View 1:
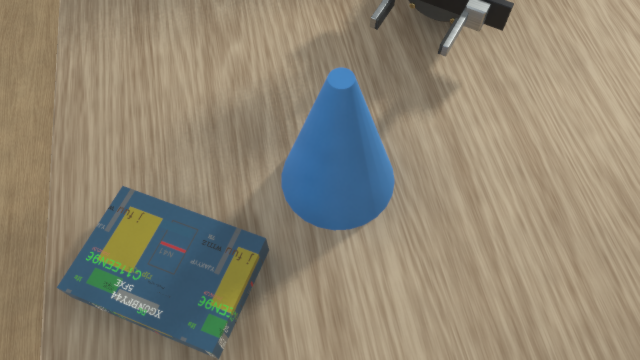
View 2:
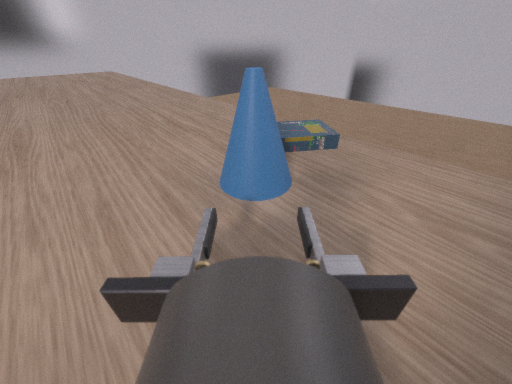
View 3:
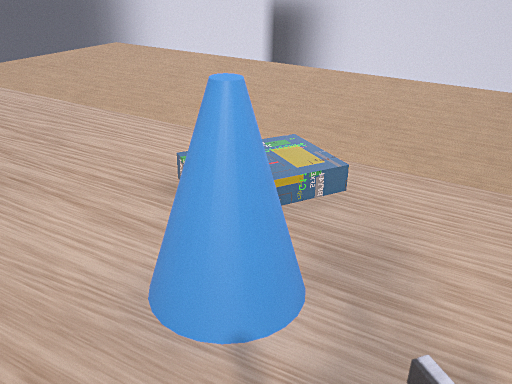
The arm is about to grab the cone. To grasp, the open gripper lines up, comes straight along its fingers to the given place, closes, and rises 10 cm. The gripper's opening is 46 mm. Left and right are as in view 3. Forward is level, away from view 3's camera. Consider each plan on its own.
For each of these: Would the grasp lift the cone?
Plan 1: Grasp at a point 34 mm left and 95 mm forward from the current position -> No.
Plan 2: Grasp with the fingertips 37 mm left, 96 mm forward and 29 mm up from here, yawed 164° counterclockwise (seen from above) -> Yes.
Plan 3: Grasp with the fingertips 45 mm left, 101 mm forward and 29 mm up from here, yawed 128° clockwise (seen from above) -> No.
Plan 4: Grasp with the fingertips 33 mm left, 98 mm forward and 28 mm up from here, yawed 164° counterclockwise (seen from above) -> Yes.
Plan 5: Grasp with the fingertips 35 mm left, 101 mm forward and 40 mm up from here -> Yes.
